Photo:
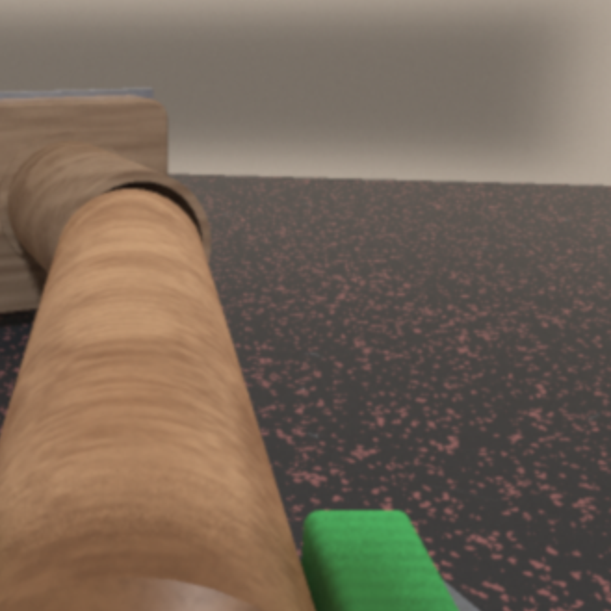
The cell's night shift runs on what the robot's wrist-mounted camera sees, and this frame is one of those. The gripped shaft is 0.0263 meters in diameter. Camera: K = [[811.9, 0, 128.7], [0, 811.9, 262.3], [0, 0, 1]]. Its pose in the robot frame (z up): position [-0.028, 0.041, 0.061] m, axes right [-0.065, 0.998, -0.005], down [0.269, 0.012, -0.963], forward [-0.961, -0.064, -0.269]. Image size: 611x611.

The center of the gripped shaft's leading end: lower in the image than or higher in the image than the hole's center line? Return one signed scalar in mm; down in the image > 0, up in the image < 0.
0.1
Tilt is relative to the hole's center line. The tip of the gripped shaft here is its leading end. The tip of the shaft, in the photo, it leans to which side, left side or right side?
right
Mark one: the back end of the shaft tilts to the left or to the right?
left
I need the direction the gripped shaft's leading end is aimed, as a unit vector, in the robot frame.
[-1.00, -0.06, 0.03]
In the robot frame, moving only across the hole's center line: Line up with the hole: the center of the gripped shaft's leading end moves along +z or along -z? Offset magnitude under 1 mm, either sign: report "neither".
neither
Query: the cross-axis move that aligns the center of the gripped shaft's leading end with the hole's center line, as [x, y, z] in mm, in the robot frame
[-1.2, 2.7, 0.0]
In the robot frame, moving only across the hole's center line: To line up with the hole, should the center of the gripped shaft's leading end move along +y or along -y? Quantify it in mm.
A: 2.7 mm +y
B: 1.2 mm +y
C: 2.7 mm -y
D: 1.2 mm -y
A
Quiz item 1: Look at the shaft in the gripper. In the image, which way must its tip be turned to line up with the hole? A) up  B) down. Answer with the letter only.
B
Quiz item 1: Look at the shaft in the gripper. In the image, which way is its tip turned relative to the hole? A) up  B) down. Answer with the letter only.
A
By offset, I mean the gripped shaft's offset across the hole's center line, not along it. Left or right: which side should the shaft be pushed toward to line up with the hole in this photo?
right
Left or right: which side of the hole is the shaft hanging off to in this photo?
left
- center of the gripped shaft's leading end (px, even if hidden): (129, 258)
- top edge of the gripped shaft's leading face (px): (129, 198)
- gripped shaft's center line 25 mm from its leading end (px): (130, 306)
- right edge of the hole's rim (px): (202, 245)
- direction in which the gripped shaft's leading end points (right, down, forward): [0.00, -0.30, 0.95]
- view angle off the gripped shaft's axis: 17°
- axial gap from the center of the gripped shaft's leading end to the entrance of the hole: 3.9 mm
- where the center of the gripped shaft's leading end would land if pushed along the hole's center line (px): (122, 252)
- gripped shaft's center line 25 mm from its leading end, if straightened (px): (184, 298)
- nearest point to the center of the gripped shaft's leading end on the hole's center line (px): (145, 256)
